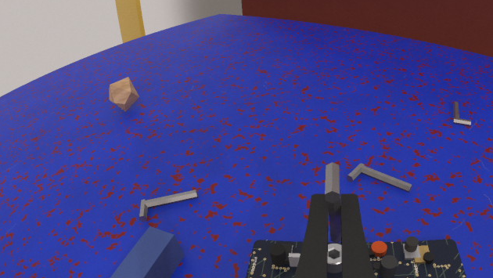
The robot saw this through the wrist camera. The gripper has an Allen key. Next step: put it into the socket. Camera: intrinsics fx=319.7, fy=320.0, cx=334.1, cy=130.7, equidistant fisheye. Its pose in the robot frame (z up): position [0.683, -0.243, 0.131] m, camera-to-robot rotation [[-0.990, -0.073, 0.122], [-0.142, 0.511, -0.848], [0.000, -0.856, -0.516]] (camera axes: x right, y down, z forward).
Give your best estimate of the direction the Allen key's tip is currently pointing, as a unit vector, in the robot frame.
[-0.04, 0.00, -1.00]

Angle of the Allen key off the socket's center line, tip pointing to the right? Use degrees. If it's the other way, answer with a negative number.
+2

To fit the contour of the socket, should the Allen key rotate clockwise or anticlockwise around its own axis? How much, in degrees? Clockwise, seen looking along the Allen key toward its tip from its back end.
1 degree clockwise

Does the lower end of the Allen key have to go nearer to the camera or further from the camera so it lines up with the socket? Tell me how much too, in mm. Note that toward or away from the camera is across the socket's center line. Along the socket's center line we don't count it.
1 mm further

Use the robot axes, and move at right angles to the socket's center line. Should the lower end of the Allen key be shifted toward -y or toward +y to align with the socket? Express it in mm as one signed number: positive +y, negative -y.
0

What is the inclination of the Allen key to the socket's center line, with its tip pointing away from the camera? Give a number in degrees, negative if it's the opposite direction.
0

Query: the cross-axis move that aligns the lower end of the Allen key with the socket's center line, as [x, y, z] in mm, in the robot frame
[1.0, -0.5, 0.0]

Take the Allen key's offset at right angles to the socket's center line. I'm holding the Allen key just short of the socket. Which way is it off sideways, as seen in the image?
Right.

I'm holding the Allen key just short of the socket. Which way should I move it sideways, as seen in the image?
Left.
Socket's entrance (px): (334, 253)
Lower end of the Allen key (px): (336, 238)
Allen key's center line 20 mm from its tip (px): (334, 206)
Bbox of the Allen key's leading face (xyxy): [330, 234, 341, 243]
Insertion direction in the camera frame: [0.00, 0.86, 0.52]
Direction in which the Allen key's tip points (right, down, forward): [0.04, 0.86, 0.51]
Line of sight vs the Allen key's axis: 40 degrees
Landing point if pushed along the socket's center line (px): (336, 254)
